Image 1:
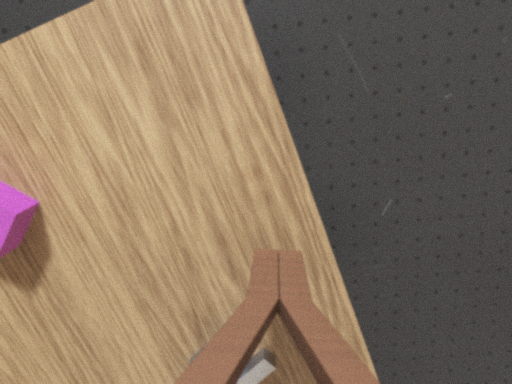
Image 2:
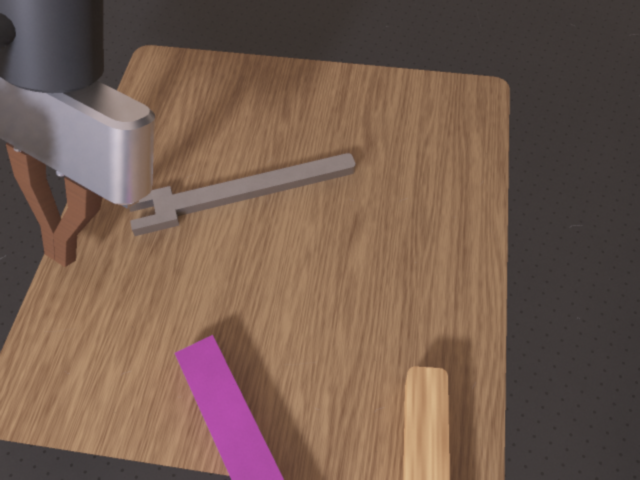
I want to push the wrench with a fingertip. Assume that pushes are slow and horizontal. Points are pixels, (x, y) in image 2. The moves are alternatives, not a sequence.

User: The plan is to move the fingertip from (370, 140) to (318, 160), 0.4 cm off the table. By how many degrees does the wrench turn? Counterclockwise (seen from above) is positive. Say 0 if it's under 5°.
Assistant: 0

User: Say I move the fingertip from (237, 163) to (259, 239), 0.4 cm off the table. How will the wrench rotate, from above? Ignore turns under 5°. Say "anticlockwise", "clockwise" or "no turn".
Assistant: clockwise

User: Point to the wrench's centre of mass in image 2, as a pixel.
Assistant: (234, 191)

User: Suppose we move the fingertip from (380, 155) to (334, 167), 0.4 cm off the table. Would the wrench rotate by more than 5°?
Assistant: No

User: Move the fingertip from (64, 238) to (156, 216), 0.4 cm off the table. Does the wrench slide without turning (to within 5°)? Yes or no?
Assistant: Yes
